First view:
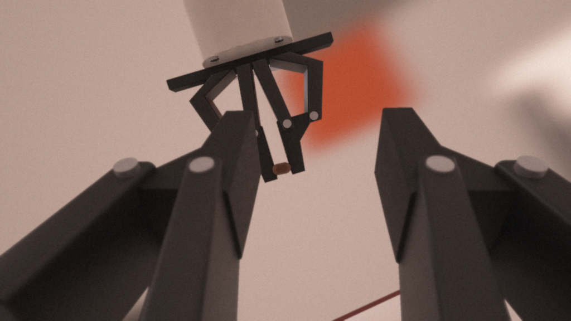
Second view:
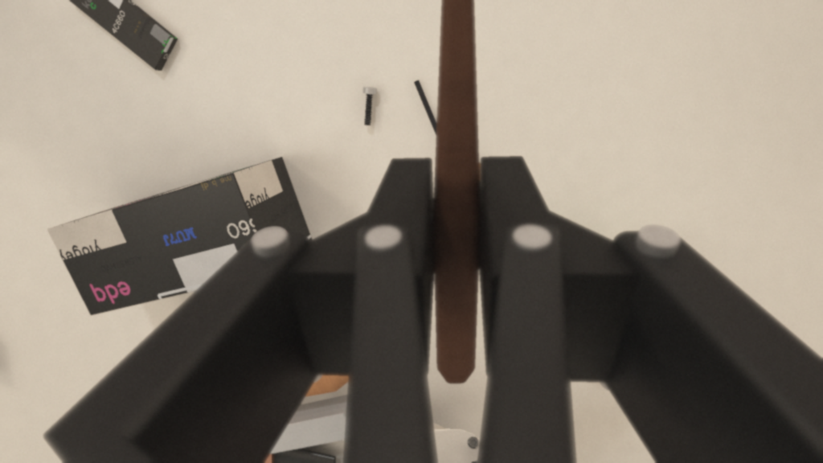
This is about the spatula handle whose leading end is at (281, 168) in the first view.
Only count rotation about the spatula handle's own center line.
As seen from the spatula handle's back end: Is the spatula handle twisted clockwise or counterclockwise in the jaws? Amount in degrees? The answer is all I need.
counterclockwise, 4.8 degrees
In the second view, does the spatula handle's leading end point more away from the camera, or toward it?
away
